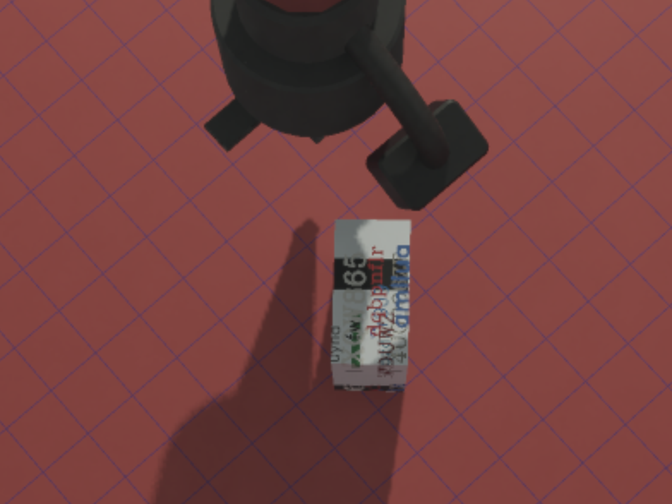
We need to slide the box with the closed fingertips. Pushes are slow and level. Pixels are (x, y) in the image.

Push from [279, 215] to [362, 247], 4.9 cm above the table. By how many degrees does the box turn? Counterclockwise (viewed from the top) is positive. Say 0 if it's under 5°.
-17
